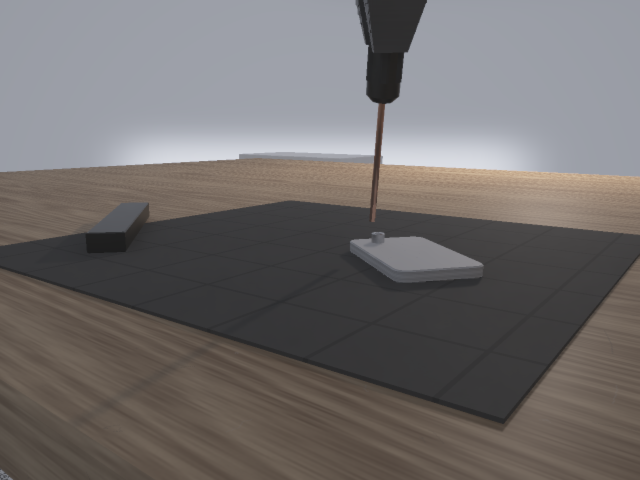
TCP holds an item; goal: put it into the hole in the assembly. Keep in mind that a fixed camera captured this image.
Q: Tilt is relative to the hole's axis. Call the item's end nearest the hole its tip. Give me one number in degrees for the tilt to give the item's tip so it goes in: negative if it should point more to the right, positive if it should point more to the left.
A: -3.3°

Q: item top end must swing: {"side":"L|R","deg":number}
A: {"side":"L","deg":3.3}

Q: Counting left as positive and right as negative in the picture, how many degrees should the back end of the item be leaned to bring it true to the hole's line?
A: 3.3°

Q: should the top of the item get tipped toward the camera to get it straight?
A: no

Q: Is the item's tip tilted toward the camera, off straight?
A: No.

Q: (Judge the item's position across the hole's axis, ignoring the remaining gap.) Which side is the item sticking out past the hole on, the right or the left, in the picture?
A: left

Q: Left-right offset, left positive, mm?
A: 3.3 mm
